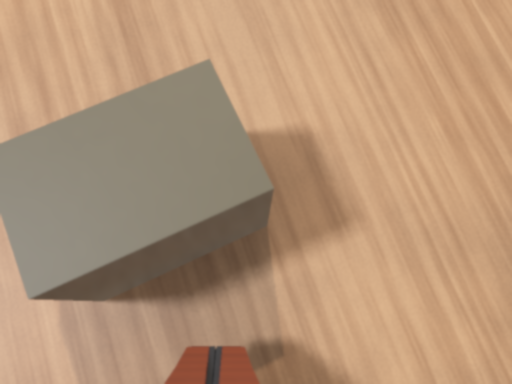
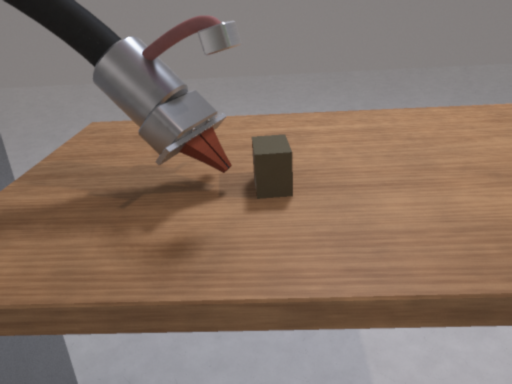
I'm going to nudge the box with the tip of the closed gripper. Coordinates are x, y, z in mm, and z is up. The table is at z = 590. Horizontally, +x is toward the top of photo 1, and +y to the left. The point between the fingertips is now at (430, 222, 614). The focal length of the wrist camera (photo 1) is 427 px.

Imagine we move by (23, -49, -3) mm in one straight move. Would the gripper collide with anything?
No

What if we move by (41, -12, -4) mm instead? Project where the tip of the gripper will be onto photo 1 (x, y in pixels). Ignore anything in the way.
(259, 208)

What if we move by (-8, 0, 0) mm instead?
(215, 383)

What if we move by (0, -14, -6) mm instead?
(264, 348)
